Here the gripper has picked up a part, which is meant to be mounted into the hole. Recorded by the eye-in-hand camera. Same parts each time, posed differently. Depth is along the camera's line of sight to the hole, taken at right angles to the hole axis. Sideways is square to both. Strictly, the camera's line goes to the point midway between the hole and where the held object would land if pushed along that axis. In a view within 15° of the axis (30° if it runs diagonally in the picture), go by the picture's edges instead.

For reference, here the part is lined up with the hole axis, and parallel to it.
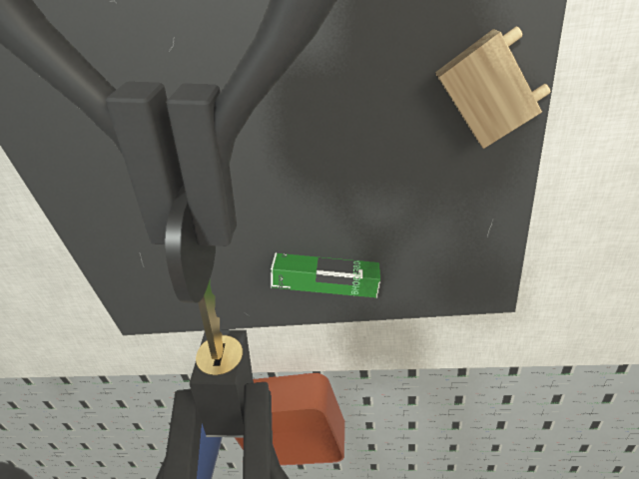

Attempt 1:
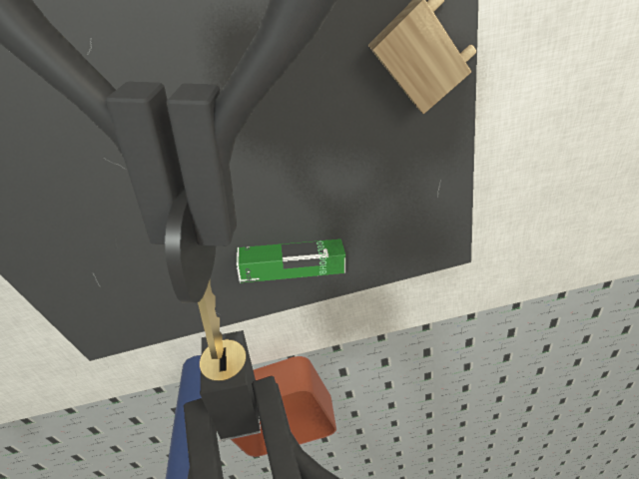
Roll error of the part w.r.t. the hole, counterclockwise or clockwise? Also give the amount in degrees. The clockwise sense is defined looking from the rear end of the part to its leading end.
12° clockwise

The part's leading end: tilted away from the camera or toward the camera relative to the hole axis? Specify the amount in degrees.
1° toward

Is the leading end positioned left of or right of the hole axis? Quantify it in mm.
0.5 mm left

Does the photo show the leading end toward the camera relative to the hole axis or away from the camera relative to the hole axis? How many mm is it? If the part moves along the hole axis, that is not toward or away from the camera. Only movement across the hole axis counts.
1.3 mm away

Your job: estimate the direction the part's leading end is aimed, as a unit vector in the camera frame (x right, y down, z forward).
[-0.03, 0.78, 0.63]

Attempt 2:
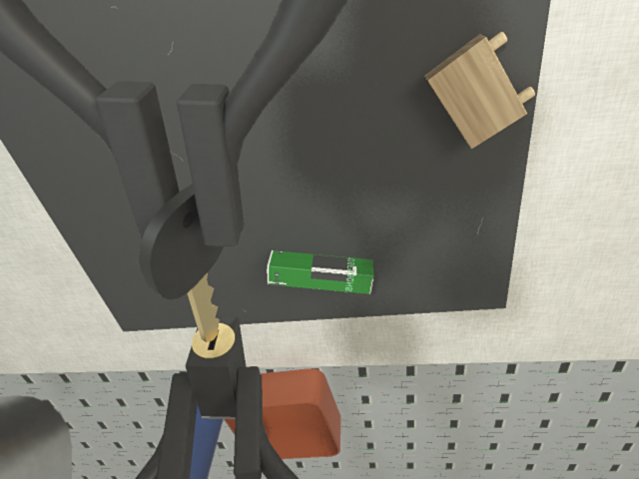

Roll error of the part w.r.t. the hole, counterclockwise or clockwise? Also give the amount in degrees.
25° clockwise

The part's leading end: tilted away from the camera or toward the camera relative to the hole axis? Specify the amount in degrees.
8° away

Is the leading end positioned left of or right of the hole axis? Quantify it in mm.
0.2 mm right

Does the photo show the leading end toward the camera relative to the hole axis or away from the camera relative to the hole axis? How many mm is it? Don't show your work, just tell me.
2.5 mm toward

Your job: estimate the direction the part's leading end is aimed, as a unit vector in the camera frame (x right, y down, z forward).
[-0.07, 0.68, 0.73]

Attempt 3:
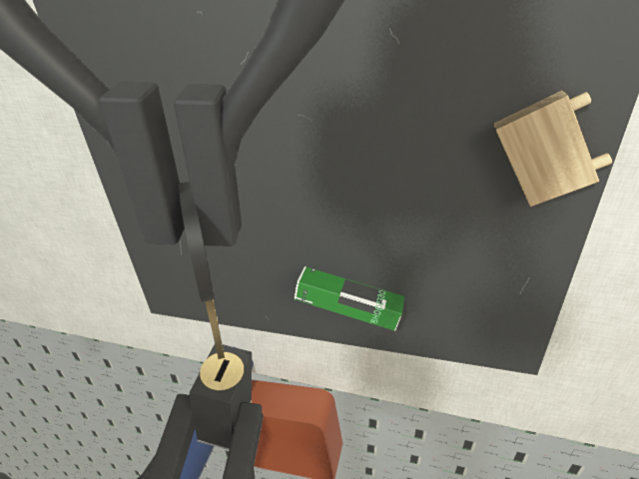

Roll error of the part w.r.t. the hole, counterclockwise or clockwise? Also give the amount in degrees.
31° counterclockwise

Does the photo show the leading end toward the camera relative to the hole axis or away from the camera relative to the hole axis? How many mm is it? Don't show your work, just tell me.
1.6 mm toward

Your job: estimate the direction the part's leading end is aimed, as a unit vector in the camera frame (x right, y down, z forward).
[-0.03, 0.78, 0.63]

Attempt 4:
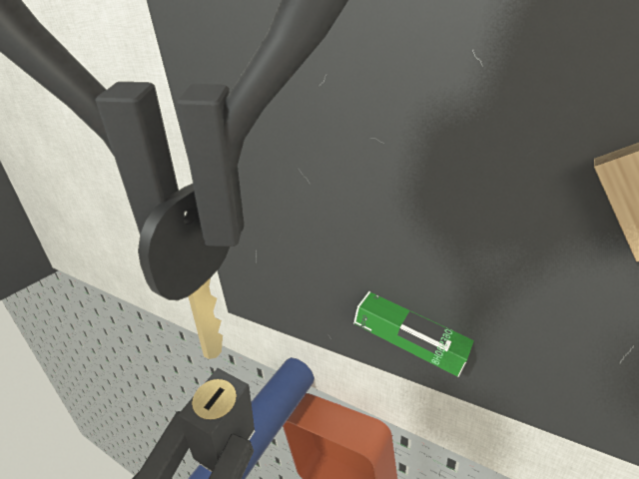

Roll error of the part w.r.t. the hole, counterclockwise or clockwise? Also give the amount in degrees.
0°

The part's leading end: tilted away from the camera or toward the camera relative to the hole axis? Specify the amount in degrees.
0°

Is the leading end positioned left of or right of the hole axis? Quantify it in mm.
3.6 mm right

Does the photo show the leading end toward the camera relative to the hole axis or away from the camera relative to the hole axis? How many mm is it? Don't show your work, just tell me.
3.1 mm away

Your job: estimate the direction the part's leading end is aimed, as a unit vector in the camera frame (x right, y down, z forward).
[-0.03, 0.78, 0.63]

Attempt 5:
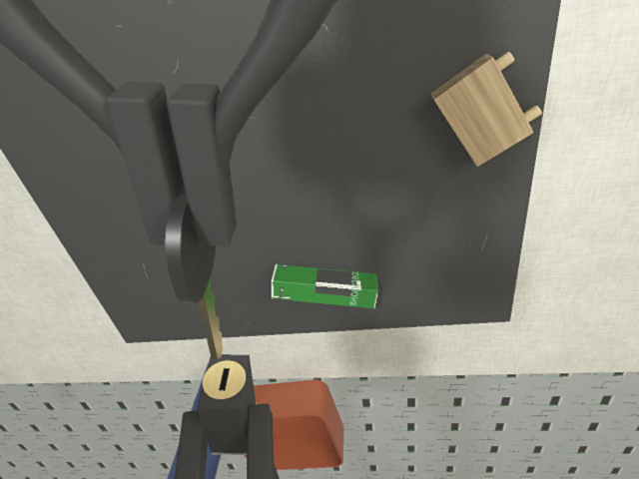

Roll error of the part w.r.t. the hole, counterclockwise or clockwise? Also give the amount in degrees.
0°

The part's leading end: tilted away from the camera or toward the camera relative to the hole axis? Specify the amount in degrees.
0°

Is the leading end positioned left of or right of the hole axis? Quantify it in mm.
0.0 mm

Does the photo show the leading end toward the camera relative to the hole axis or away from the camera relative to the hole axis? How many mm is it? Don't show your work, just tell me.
0.0 mm

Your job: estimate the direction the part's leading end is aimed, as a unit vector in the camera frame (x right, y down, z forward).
[-0.03, 0.78, 0.63]

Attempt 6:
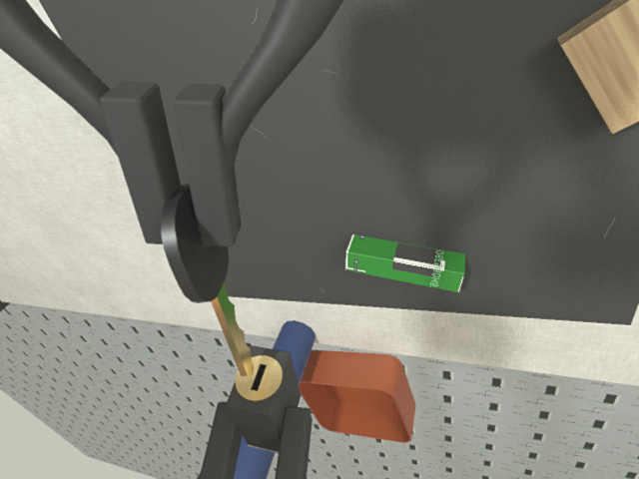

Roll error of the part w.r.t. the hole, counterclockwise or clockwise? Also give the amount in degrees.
13° counterclockwise

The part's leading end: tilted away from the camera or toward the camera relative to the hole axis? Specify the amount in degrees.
16° toward

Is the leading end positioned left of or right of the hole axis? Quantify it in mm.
1.8 mm left

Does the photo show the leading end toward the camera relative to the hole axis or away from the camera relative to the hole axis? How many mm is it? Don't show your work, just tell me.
1.0 mm away

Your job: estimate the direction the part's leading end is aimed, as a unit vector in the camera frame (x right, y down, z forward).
[0.18, 0.86, 0.49]

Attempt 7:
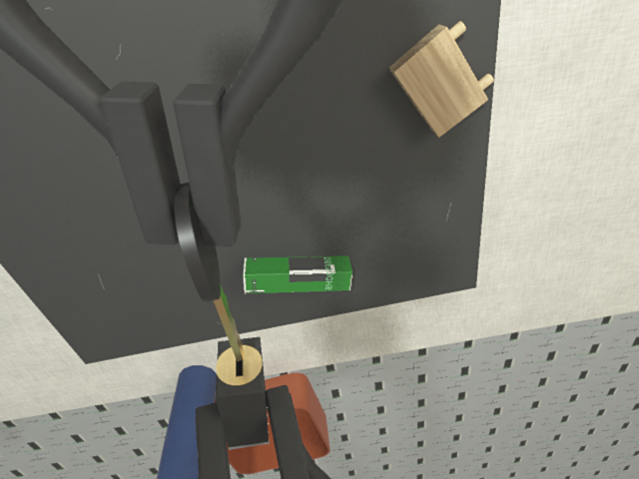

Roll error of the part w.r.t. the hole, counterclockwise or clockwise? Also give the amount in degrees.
5° counterclockwise

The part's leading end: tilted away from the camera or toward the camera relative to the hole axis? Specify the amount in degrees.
3° toward

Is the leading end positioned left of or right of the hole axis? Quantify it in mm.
1.0 mm right

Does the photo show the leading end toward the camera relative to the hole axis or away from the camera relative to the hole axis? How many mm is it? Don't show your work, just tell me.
1.4 mm away

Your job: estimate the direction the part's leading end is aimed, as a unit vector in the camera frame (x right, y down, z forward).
[0.10, 0.79, 0.61]
